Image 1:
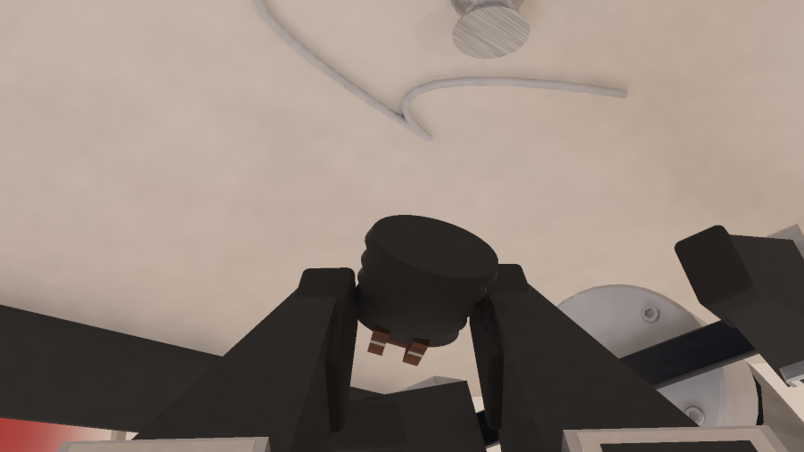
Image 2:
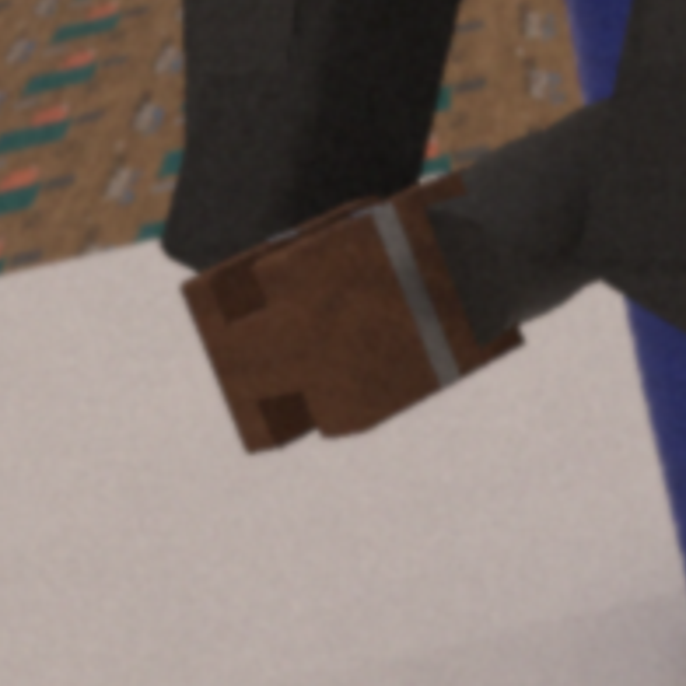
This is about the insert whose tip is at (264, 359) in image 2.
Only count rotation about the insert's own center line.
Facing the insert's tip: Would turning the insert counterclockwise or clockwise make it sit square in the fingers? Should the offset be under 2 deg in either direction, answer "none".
Clockwise

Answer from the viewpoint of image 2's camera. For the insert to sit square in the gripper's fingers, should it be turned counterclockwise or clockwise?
Clockwise

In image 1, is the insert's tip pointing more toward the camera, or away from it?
Away

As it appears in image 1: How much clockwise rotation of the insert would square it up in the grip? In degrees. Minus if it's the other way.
-15

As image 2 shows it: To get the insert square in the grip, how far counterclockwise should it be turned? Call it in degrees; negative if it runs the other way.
-15
